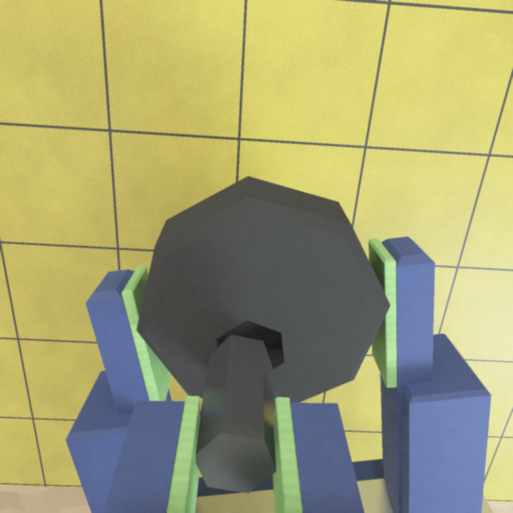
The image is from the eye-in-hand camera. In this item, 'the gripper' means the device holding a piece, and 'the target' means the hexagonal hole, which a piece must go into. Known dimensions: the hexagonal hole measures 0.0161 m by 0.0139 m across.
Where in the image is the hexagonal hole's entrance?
(250, 351)
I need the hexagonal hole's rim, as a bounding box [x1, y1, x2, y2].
[216, 321, 284, 378]
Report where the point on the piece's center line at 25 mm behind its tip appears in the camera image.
(235, 451)
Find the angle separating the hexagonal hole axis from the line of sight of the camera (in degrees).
37.5°
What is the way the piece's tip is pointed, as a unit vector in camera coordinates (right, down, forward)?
[0.01, -0.39, 0.92]
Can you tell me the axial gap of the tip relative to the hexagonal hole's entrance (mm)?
0 mm
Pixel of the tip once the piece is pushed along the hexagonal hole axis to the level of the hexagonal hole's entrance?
(241, 359)
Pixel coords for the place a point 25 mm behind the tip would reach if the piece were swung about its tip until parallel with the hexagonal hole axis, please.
(239, 456)
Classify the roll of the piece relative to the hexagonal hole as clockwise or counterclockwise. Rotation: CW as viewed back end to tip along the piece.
counterclockwise
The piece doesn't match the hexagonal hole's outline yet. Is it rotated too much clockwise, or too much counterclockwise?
It's rotated too much counterclockwise.
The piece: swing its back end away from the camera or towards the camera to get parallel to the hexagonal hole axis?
away
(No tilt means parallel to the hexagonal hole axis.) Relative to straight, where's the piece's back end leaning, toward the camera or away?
It's leaning toward the camera.
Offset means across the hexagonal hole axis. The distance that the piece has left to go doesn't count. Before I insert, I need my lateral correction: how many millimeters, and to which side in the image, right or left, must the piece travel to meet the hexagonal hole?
2 mm, right
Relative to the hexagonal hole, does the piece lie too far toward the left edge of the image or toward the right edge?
It lies too far toward the left edge.
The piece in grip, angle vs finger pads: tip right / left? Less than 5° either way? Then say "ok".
ok
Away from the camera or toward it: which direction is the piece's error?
Away from the camera.
